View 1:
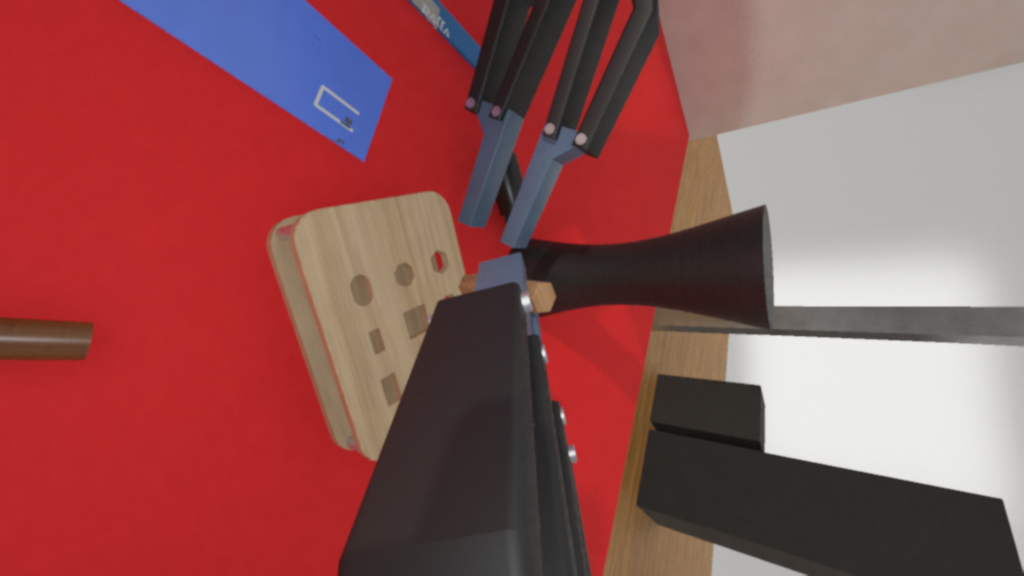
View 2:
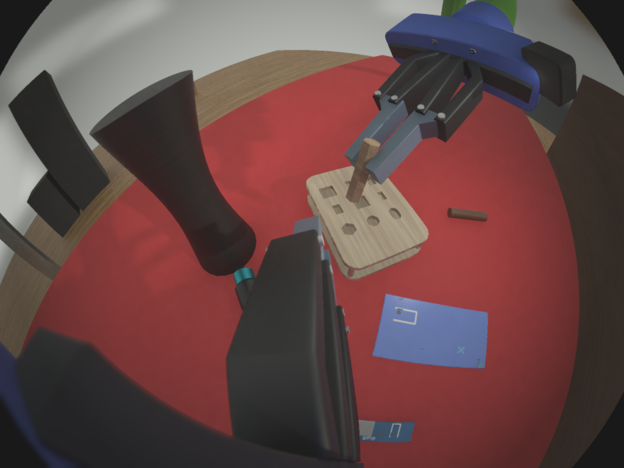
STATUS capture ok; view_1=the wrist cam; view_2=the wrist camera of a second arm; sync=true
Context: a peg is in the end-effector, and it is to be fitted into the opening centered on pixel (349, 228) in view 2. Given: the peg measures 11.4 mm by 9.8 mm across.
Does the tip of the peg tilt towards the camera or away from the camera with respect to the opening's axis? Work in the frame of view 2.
Towards

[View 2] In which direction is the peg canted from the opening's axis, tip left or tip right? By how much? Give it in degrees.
10° left

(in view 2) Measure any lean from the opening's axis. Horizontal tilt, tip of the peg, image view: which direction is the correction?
Right

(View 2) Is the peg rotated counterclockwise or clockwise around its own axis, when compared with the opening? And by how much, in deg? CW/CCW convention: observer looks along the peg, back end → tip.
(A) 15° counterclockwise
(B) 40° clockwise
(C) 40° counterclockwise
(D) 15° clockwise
A

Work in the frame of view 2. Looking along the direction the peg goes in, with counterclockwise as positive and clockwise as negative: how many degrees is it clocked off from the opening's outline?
15°

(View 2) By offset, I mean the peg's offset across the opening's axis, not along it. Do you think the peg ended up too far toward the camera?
No

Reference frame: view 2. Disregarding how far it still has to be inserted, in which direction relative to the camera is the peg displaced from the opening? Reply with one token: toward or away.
away
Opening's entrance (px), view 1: [439, 261]
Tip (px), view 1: [469, 285]
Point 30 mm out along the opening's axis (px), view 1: [489, 257]
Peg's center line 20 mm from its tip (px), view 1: [499, 290]
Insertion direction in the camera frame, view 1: [-0.79, 0.04, 0.61]
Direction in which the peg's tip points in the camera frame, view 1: [-0.64, -0.07, 0.76]
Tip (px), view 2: [353, 198]
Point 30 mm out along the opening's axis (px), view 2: [352, 201]
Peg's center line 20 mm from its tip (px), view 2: [361, 175]
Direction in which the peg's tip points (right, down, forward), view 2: [-0.14, 0.65, 0.75]
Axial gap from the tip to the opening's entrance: 20.9 mm
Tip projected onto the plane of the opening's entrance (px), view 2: [350, 216]
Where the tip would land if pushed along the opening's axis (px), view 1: [435, 287]

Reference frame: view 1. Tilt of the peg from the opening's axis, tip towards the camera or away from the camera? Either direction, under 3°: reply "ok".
Away

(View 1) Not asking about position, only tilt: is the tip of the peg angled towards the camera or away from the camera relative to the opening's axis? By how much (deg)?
12° away
